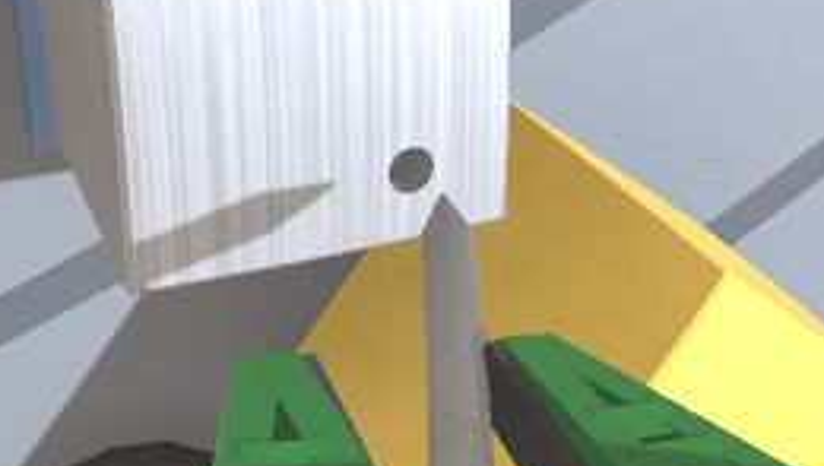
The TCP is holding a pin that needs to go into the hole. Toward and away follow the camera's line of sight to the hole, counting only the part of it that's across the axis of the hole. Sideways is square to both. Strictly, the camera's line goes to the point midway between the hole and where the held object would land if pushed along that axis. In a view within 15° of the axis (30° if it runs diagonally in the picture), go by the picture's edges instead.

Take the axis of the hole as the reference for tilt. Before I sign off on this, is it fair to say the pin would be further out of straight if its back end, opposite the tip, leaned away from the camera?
No

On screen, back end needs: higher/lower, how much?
Higher, 20°

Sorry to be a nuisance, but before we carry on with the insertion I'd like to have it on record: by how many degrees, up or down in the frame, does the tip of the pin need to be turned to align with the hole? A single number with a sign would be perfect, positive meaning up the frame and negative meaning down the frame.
-20°

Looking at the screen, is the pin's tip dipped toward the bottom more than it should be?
No

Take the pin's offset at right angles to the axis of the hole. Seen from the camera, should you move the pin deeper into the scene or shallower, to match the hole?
Deeper
